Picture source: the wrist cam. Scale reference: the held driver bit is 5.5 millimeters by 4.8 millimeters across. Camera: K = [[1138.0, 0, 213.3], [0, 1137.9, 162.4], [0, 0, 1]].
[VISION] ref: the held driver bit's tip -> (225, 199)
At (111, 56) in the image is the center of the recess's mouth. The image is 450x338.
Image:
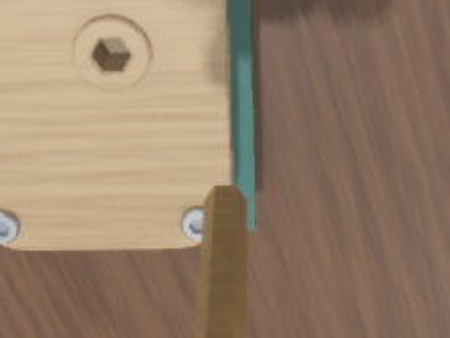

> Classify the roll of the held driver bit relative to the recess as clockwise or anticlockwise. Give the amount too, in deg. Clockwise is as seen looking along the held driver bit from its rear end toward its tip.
clockwise, 2°
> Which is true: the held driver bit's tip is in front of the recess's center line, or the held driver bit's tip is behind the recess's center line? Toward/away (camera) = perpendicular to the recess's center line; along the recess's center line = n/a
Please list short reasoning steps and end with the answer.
Tip at (225, 199), recess at (111, 56)
Gap along the axis ≈ 32.3 mm
Pushed straight in, it lands at (229, 93)
Its miss has a component of 18.9 px away from the viewer
Scale that way ≈ 6.08 px/mm
Offset = 18.9 / 6.08 = 3.1 mm
Answer: behind
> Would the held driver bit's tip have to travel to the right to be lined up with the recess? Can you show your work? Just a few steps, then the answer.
Tip at (225, 199), recess at (111, 56)
Gap along the axis ≈ 32.3 mm
Pushed straight in, it lands at (229, 93)
Its miss has a component of 123.2 px to the right
Scale that way ≈ 6.64 px/mm
Offset = 123.2 / 6.64 = 18.6 mm
Answer: no
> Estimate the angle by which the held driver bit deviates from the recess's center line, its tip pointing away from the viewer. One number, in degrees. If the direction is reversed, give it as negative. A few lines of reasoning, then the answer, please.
Tip at (225, 199)
20 mm back along its center line: (221, 294)
If it were straight, that would be at (222, 289)
The difference has a component of 5.0 px away from the viewer
At about 7.47 px/mm, that's 5.0 / 7.47 = 0.7 mm
Its rear end leans asin(0.7 / 20) = 2° that way, so its tip points toward the viewer
Answer: -2
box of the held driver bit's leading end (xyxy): [205, 183, 246, 215]
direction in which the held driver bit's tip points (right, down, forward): [0.03, -0.50, 0.87]
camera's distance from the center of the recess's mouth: 17.2 cm
